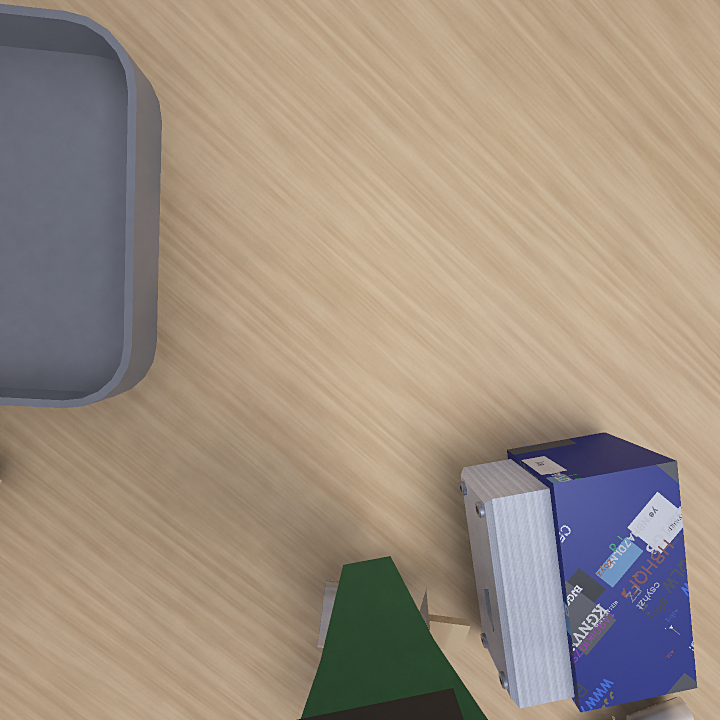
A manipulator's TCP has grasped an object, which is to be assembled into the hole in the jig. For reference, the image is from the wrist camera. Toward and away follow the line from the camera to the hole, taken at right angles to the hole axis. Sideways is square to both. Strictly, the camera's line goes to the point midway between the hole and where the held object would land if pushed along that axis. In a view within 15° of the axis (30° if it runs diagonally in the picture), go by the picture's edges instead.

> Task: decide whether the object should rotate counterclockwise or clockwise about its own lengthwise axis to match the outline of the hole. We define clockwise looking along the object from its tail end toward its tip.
Counterclockwise
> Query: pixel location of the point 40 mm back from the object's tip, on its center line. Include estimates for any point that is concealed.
(348,617)
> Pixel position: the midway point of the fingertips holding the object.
(375,611)
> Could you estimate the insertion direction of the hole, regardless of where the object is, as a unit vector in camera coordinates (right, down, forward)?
[0.99, -0.16, 0.05]
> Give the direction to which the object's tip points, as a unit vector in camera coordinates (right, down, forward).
[0.99, 0.13, 0.00]
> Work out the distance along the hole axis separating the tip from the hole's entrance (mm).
10.6 mm
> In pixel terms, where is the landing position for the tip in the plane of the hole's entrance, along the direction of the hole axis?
(494,627)
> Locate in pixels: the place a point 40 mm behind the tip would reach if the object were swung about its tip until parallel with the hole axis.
(348,656)
